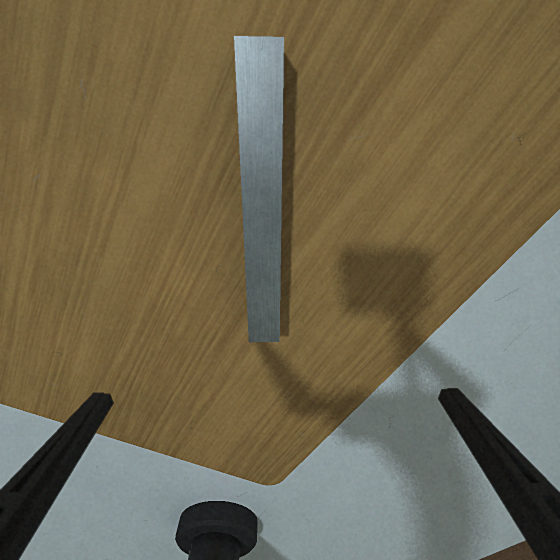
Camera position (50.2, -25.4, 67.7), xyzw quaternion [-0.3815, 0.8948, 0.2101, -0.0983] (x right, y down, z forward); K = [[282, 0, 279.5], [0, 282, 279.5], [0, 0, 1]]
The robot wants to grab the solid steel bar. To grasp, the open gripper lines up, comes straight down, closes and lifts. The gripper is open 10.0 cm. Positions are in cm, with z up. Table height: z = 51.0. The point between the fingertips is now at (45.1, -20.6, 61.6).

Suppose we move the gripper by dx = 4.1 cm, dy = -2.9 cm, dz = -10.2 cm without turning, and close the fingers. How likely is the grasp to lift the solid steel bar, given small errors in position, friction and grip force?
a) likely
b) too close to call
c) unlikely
a

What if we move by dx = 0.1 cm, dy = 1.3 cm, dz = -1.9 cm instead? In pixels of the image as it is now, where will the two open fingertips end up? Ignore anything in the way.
(117, 370) and (380, 367)
